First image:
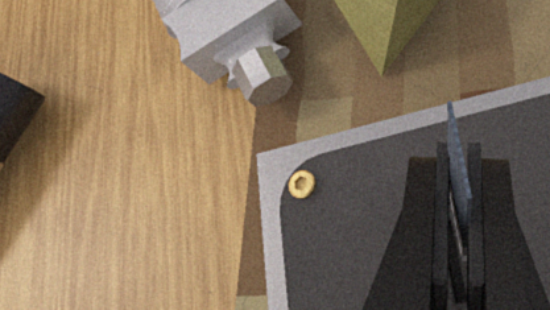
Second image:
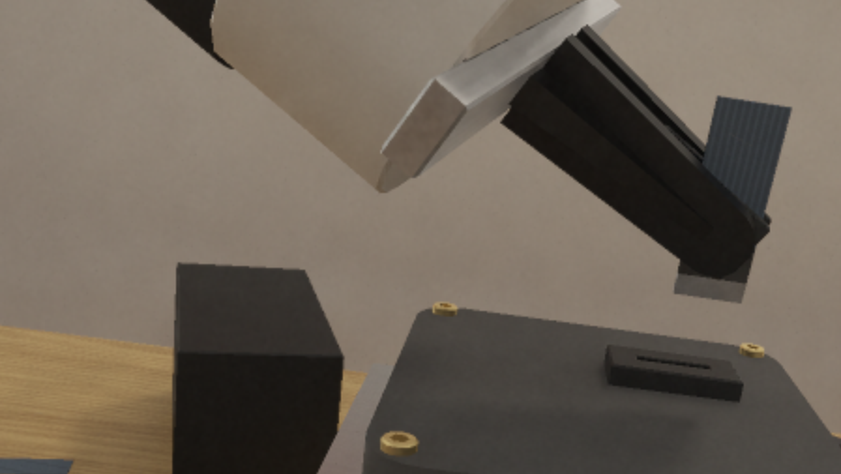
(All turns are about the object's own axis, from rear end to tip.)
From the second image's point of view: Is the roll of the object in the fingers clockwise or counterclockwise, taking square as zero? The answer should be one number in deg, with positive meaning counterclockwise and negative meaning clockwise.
+12
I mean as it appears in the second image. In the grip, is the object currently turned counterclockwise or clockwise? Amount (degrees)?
Counterclockwise, 12°
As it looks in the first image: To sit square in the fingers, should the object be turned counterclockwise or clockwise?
Clockwise
